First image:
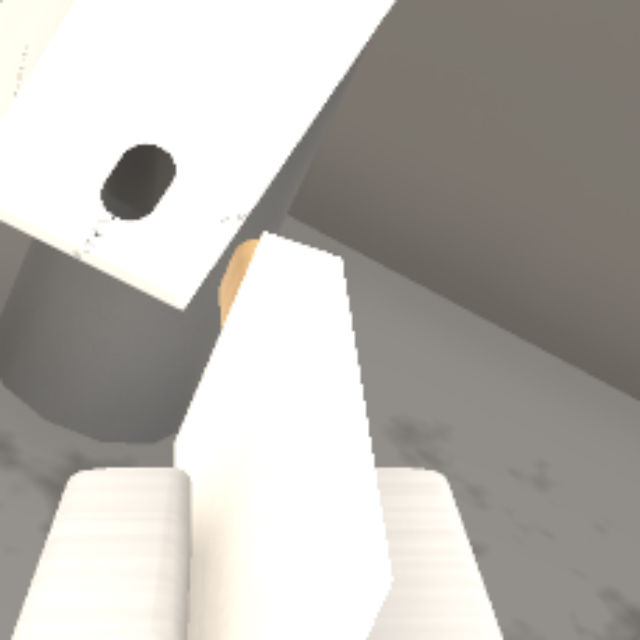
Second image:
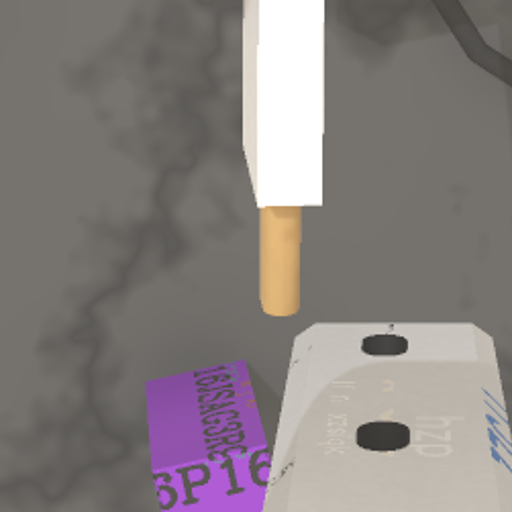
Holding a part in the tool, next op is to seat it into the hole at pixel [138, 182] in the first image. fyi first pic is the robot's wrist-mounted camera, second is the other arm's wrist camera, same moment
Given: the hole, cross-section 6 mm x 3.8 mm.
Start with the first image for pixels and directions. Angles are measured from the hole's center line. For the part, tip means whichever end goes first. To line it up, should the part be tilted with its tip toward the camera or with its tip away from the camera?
Tilt it 8.0° with its tip toward the camera.
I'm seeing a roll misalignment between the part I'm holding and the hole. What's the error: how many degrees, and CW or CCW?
9.2° CCW
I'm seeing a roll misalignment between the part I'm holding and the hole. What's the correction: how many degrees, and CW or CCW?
9.2° CW
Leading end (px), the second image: (279, 303)
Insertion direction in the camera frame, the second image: [0.00, 0.97, 0.24]
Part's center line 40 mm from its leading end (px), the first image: (281, 610)
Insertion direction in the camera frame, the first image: [-0.02, -0.44, 0.90]
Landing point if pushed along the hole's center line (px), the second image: (280, 343)
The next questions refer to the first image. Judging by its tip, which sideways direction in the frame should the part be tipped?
Right
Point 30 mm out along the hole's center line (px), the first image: (111, 459)
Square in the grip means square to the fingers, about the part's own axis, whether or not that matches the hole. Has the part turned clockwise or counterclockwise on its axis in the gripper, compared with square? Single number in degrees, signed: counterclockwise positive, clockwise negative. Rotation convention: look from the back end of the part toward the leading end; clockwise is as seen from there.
-21.2
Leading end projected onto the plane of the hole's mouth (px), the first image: (249, 247)
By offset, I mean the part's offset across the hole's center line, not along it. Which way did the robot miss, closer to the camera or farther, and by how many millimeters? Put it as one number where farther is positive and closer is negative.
+4 mm
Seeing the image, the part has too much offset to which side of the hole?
The right
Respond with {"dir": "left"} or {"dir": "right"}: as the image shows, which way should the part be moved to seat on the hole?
{"dir": "left"}
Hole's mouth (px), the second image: (384, 345)
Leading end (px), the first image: (249, 274)
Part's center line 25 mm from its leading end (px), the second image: (281, 6)
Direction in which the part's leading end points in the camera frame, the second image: [-0.03, 0.93, 0.37]
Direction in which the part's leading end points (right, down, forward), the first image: [-0.06, -0.32, 0.95]
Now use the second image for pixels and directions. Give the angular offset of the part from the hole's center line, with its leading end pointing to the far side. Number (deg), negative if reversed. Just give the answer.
8.1
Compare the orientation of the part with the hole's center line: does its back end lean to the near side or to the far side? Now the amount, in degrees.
Near side, 8.1°
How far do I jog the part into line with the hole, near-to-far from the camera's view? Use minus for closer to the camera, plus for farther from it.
-1 mm
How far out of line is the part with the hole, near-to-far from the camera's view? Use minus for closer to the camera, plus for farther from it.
+1 mm
